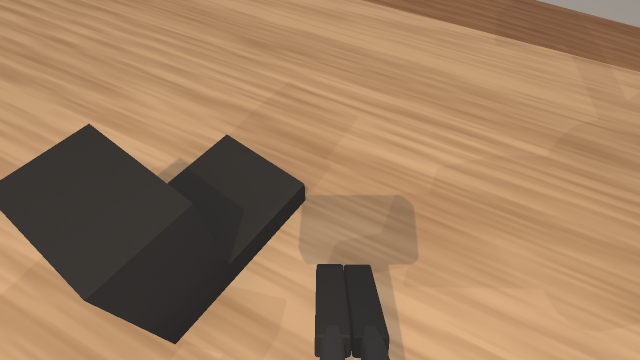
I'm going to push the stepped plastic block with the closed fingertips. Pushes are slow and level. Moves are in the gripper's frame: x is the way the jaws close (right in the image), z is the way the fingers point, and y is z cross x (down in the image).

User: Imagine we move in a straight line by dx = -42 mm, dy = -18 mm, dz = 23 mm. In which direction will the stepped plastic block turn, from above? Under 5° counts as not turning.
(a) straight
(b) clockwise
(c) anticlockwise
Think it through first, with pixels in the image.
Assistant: The push goes from (343, 272) to (246, 206).
In the image, it goes mostly left.
The center of mass is at (165, 229). Projected to the push's height, it's at (181, 248).
The push's line passes above the center of mass.
Pushing left, above the center of mass, turns it counterclockwise.
Answer: c

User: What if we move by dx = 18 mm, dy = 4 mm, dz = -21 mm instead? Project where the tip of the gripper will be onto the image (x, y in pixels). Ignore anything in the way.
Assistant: (398, 319)
